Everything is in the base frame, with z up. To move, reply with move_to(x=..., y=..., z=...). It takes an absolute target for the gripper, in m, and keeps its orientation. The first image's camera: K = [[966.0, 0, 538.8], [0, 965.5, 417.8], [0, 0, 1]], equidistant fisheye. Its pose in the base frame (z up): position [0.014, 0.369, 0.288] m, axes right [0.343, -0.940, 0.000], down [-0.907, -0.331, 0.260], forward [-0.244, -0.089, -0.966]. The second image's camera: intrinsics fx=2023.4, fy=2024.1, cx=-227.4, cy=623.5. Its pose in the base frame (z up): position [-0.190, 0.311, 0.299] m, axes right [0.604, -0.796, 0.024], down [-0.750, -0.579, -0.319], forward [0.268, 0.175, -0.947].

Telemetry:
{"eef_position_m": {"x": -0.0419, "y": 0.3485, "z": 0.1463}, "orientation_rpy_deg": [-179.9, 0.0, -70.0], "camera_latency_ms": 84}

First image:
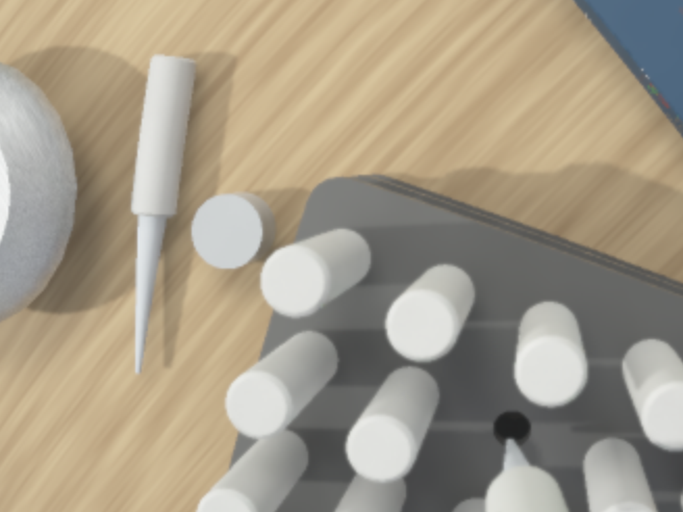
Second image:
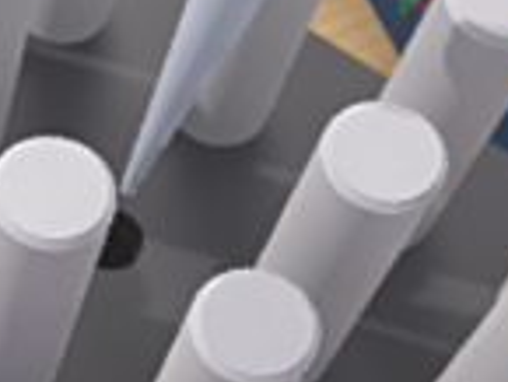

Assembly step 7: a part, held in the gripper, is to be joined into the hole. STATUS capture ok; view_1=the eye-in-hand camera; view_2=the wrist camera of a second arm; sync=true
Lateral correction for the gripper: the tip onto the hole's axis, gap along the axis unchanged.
move_to(x=-0.0421, y=0.3484, z=0.1463)
